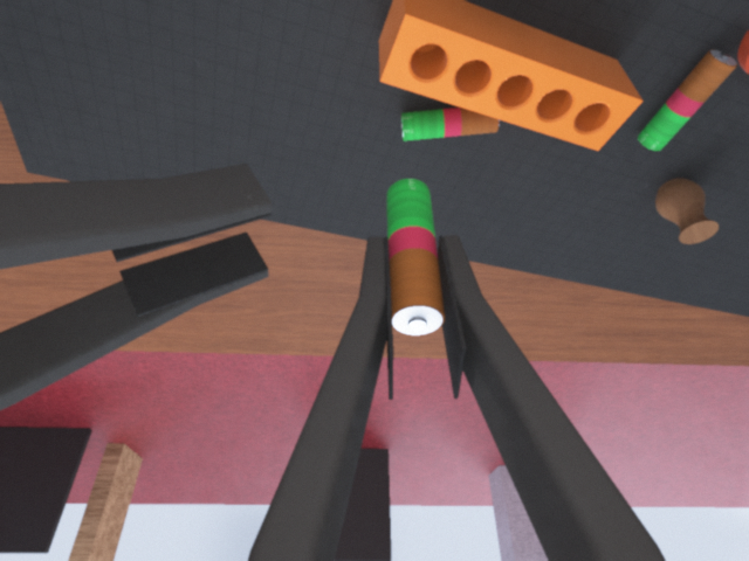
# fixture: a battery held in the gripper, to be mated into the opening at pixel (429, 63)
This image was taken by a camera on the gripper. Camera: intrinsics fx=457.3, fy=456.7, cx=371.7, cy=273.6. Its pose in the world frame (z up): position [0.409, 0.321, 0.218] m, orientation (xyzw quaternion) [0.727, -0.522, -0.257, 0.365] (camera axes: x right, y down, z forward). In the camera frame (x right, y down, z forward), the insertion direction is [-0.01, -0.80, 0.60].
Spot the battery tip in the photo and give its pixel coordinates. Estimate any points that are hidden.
(408, 195)

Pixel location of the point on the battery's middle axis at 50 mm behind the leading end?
(417, 321)

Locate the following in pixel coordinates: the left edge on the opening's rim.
(410, 66)

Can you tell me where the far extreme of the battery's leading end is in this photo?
(410, 211)

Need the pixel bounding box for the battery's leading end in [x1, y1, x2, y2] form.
[386, 177, 429, 211]

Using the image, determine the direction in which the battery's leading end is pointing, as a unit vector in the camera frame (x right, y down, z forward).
[0.00, -0.76, 0.65]

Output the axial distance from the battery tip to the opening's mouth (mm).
71.4 mm

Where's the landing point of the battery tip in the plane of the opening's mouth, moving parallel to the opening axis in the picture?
(399, 78)

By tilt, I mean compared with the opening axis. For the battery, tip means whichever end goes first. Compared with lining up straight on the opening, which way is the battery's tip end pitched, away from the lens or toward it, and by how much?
Away from the lens, 3.3°

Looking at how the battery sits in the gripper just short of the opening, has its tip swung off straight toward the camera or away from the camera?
Its tip has swung 3.3° away from the camera.

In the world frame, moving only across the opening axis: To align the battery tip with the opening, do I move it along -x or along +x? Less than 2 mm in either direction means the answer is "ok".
+x

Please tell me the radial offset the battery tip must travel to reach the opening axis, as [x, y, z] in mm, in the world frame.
[10.0, -9.3, 0.0]

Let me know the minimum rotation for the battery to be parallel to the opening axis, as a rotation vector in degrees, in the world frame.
[2, -3, 0]

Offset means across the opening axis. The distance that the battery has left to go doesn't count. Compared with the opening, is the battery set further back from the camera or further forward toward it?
Further back

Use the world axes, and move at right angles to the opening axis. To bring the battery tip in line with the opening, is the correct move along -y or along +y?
-y

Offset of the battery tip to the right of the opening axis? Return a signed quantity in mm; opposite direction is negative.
-13.0

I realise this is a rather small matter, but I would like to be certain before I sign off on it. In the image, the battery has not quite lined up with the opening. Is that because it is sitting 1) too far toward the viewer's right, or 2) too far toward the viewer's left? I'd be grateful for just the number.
2

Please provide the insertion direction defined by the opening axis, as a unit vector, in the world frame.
[0.00, 0.00, -1.00]

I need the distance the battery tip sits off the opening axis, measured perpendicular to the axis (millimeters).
13.6 mm
